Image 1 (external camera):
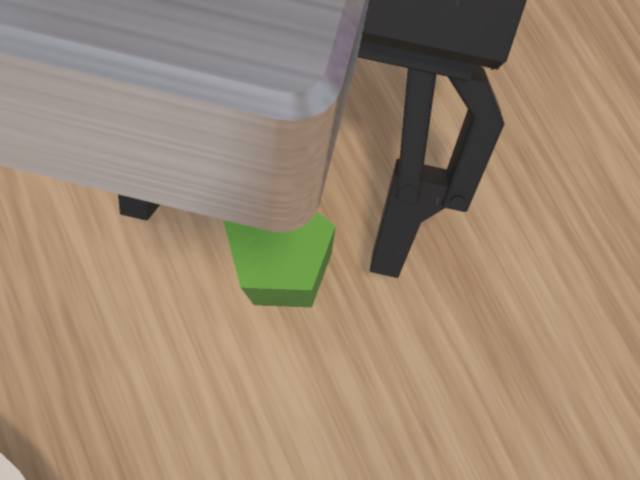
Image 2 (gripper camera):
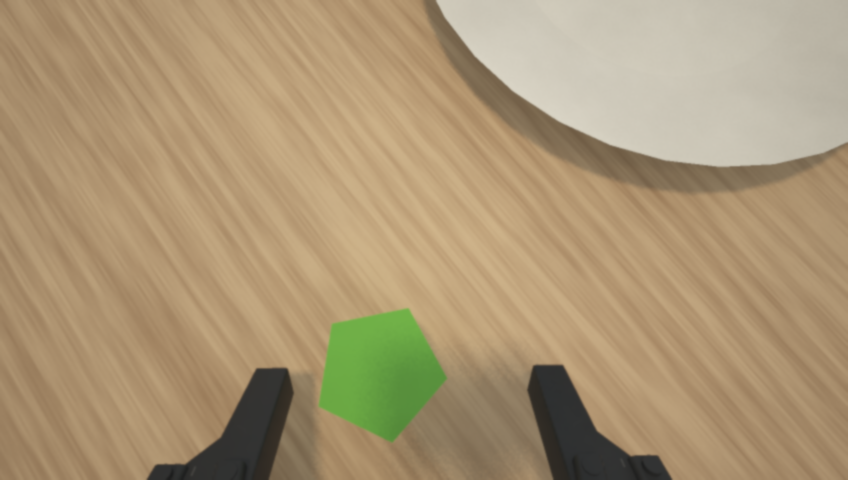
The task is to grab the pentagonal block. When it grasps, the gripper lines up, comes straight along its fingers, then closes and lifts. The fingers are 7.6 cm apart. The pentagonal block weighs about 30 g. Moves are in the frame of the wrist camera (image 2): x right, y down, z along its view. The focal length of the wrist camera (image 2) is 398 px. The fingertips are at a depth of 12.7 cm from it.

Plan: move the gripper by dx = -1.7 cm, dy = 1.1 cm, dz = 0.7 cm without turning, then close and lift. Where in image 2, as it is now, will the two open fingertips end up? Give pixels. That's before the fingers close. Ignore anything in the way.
[246, 407] and [473, 403]

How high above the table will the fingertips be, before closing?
1.0 cm

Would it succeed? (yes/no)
no

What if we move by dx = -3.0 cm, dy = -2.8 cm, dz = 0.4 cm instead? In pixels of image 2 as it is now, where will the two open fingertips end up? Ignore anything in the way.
[204, 290] and [437, 289]
